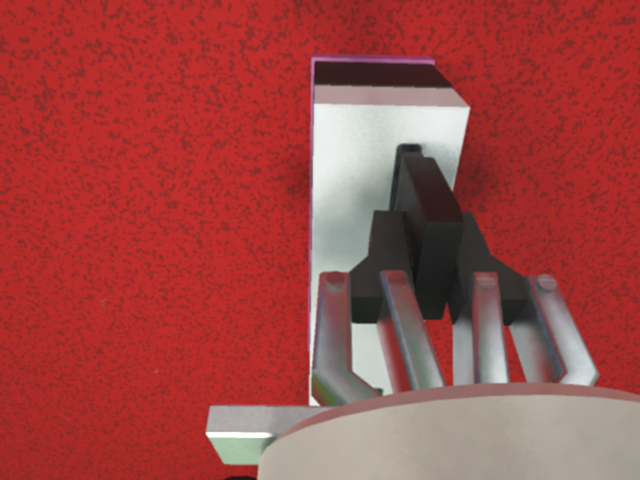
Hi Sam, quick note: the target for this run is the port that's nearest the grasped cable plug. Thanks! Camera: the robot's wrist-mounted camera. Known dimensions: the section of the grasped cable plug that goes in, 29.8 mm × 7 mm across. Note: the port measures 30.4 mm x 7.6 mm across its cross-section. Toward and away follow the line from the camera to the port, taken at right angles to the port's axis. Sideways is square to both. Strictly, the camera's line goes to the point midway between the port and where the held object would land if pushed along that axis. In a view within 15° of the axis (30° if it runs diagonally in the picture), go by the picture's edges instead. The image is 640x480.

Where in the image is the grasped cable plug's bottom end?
(406, 192)
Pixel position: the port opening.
(403, 186)
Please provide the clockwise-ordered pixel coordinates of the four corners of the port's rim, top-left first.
(398, 144), (421, 145), (408, 223), (388, 222)
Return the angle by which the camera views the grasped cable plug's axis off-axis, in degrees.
29°
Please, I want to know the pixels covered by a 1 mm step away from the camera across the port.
2.5
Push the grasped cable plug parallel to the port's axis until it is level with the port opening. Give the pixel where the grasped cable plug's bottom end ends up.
(404, 185)
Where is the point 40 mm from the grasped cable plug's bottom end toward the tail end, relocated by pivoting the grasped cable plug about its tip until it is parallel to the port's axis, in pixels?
(431, 262)
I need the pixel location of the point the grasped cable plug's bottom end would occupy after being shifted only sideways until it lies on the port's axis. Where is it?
(406, 193)
